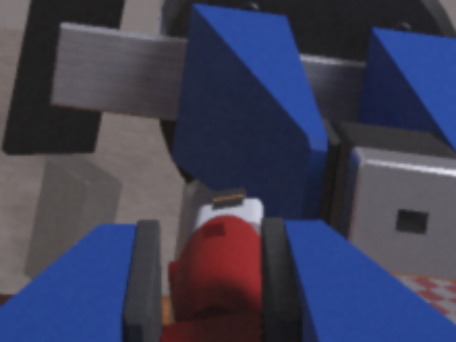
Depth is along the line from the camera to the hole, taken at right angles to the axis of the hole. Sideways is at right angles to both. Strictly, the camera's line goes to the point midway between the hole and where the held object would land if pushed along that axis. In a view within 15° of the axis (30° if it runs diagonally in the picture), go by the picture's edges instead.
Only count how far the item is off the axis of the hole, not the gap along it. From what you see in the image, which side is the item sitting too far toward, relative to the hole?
The left

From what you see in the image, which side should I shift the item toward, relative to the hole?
The right

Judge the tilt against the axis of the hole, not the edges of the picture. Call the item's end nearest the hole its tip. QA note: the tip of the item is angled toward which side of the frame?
Right

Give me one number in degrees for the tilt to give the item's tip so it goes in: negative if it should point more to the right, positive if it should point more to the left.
+2°

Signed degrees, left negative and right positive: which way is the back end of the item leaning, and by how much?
-2°

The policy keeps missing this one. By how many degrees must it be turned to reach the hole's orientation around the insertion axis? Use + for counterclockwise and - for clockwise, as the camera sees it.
-17°

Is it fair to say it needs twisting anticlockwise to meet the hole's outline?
No

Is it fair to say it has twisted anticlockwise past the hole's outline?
Yes

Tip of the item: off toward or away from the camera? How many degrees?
Away, 5°

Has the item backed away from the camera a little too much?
No

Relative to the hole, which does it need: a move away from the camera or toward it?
away

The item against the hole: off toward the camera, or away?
toward the camera
